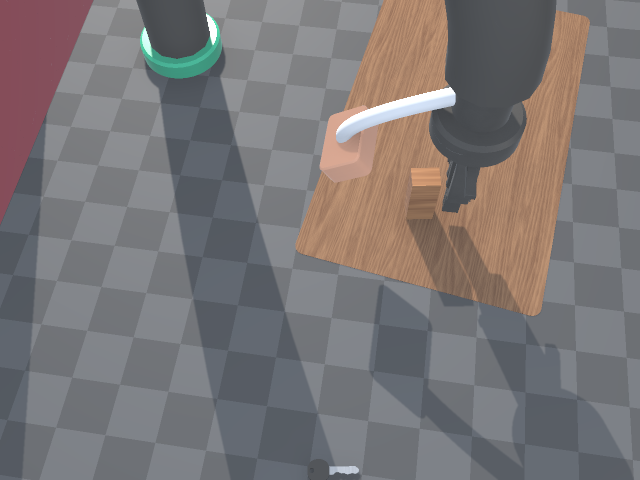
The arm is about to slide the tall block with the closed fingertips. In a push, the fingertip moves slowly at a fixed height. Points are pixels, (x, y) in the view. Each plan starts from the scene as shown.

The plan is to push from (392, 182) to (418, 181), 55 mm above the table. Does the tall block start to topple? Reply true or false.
true

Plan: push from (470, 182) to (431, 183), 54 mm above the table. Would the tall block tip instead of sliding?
Yes.
